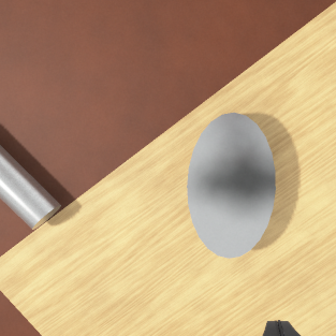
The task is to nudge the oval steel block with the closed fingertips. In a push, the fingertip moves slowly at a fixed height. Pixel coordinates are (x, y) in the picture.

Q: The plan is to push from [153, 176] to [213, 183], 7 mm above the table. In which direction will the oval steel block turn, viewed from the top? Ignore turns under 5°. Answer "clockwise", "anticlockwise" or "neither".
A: neither
